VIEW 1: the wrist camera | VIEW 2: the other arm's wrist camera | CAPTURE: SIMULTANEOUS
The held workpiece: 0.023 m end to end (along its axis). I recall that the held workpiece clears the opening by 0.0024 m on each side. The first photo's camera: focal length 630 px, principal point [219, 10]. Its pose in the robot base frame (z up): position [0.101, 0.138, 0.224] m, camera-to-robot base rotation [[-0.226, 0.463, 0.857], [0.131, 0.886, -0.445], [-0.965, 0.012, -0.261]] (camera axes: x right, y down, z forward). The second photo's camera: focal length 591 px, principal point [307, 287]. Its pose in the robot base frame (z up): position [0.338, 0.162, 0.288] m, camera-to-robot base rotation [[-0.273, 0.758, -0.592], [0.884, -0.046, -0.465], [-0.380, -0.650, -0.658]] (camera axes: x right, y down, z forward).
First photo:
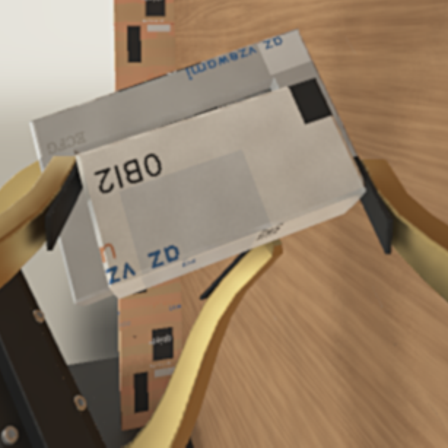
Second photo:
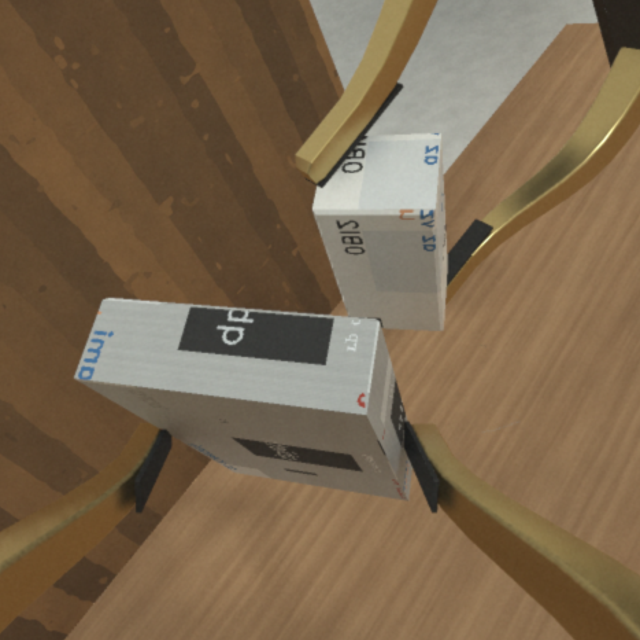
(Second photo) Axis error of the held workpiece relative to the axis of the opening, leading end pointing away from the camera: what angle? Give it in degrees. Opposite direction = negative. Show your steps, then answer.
Leading end at [385, 280]
20 mm back along its center line: [393, 215]
If it were straight, that would be at [395, 212]
The difference has a component of 3.2 px away from the camera
At about 2.16 px/mm, that's 3.2 / 2.16 = 1.5 mm
Its back end leans asin(1.5 / 20) = 4° that way, so its leading end points towards the camera
=> -4
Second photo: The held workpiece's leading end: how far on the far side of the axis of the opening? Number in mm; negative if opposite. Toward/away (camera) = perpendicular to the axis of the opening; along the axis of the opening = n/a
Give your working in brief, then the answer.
The second photo: leading end at [385, 280], opening at [308, 384]
The first photo: leading end at [216, 198], opening at [196, 168]
Let g be the gap along the axis, d the offset away from the second photo's camera, and s the offset to the right in the second photo
s ≈ 14.1 mm
In the second photo it looks 28.3 mm out along the axis: 0.96 g - 0.28 d + 0.01 s = 28.3
In the first photo it looks 3.5 mm across the axis (right is positive): 0.91 d + 0.42 s = 3.5
Solving: g = 28.6 mm, d = -2.7 mm
=> -2.7
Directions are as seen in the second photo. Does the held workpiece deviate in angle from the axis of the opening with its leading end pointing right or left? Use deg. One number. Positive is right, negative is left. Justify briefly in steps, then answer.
Leading end at [385, 280]
20 mm back along its center line: [393, 215]
If it were straight, that would be at [395, 212]
The difference has a component of 1.1 px left
At about 3.86 px/mm, that's 1.1 / 3.86 = 0.3 mm
Its back end leans asin(0.3 / 20) = 1° that way, so its leading end points right
=> 1
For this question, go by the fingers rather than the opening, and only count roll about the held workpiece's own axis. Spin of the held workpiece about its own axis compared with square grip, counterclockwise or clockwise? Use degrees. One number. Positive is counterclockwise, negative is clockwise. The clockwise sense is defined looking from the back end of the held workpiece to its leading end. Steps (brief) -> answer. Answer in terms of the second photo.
Across its leading end, its midline runs from [337, 279] to [436, 281]
Square in the fingers, that would run from [343, 288] to [432, 271]
So it's rolled about 21° counterclockwise
=> 21
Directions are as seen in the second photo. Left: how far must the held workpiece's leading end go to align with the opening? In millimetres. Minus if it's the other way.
14.1
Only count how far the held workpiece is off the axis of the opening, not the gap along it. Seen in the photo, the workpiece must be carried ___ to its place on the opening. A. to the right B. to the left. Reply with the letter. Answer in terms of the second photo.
B
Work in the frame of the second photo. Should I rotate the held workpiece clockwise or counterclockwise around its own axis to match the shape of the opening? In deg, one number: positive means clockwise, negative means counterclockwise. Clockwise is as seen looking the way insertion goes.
-1
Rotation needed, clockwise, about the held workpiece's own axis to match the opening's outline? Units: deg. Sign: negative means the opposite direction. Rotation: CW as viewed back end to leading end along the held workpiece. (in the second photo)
-1
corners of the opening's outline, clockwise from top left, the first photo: [81, 153], [270, 85], [313, 183], [112, 262]
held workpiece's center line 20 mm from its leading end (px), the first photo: [221, 175]
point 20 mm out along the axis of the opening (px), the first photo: [194, 150]
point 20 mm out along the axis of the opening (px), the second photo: [323, 306]
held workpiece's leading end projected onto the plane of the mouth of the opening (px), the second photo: [369, 392]
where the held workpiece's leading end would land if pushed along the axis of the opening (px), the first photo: [216, 217]
